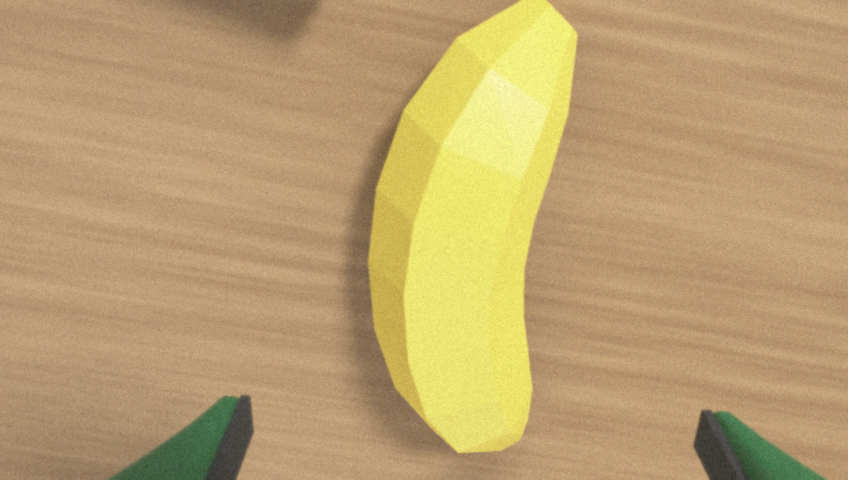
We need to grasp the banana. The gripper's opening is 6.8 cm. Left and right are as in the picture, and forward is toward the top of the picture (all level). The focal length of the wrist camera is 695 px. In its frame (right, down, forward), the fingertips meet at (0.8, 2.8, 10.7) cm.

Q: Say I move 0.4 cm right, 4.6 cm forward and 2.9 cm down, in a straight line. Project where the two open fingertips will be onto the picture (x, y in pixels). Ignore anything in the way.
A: (290, 76) and (704, 87)

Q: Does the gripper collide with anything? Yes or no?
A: No
